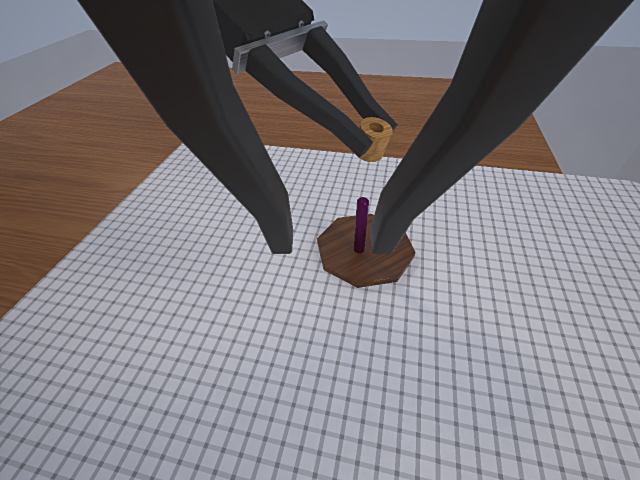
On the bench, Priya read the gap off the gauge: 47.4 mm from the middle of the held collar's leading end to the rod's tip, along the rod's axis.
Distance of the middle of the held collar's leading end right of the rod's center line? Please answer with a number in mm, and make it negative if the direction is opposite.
0.8

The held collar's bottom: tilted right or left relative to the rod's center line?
Left

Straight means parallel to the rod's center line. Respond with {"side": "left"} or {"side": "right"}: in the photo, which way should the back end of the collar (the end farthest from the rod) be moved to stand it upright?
{"side": "left"}

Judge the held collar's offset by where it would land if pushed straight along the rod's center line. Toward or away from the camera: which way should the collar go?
Away from the camera

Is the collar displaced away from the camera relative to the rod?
No

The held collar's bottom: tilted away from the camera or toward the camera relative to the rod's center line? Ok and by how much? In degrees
Away, 8°
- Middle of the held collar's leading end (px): [368, 151]
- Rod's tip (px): [363, 200]
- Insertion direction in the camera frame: [0.03, 0.71, 0.70]
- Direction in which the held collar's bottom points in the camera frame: [-0.16, 0.57, 0.81]
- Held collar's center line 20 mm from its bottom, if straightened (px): [370, 126]
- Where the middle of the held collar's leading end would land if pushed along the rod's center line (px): [363, 201]
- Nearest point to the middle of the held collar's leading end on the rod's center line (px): [367, 150]
